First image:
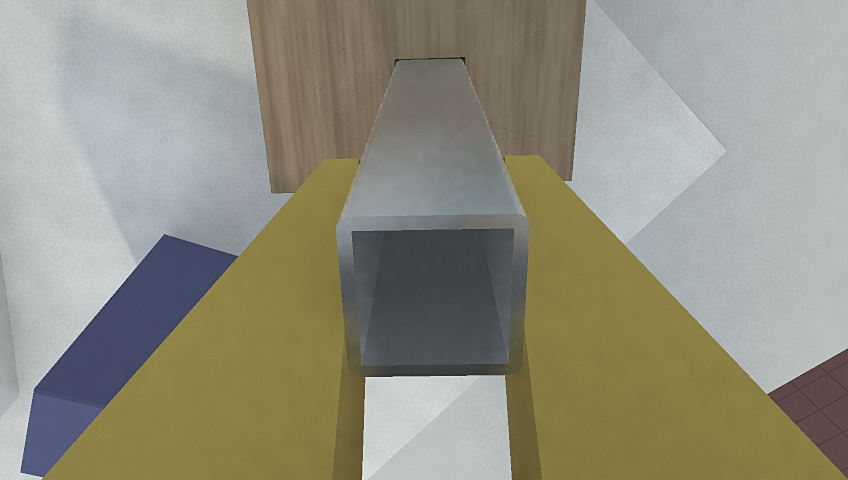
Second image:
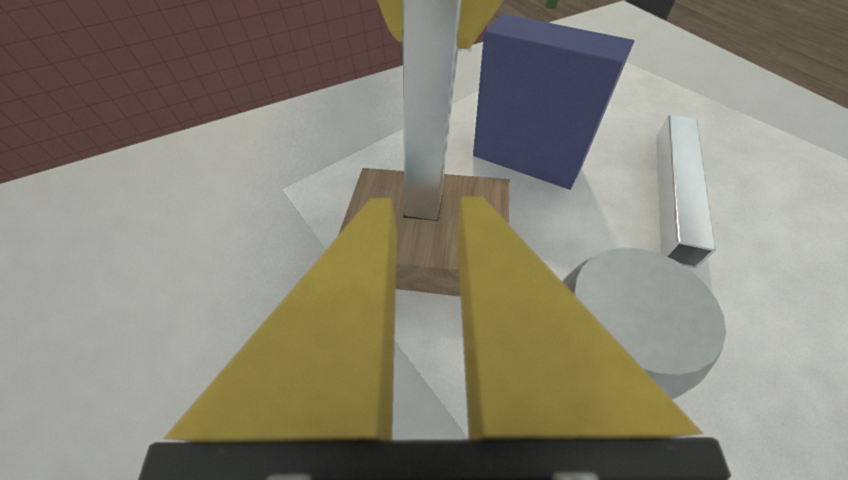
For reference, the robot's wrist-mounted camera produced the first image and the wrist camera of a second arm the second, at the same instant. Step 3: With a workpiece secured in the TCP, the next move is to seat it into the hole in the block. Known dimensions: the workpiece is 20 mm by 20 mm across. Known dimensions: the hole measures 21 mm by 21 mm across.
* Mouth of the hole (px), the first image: [430, 94]
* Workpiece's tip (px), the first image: [430, 94]
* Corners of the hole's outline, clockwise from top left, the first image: [394, 59], [465, 57], [465, 127], [397, 130]
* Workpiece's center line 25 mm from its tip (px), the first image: [430, 111]
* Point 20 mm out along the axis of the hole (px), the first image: [436, 107]
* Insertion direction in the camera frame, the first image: [-0.07, -0.40, 0.92]
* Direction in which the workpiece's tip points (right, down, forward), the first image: [0.01, -0.41, 0.91]
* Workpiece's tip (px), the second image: [423, 205]
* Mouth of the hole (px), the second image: [423, 206]
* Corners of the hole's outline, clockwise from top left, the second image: [409, 192], [442, 194], [438, 221], [402, 217]
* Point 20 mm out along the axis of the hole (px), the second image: [421, 182]
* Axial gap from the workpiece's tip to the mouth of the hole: 0.9 mm
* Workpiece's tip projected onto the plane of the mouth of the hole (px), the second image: [423, 206]
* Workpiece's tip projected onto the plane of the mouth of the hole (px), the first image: [430, 93]
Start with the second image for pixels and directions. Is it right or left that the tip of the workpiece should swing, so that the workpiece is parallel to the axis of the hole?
Right
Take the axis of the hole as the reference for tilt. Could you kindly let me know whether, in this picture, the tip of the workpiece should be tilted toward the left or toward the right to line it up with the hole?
The tip should be tilted toward the right.
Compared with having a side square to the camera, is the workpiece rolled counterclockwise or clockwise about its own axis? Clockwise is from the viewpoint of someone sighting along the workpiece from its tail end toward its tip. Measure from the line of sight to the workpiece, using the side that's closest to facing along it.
Clockwise
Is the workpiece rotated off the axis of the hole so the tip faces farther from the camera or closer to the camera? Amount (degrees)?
1° farther
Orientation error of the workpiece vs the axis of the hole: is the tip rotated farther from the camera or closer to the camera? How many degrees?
1° farther
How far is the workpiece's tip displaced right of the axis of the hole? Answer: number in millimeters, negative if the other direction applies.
0.1
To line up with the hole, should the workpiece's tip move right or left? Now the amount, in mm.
0.1 mm left
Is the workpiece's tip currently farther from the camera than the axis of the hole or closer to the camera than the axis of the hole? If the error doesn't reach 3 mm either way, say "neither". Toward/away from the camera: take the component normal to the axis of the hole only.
neither
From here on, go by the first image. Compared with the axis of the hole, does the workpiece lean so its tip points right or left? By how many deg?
4° right
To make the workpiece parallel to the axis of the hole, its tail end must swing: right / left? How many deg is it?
4° right
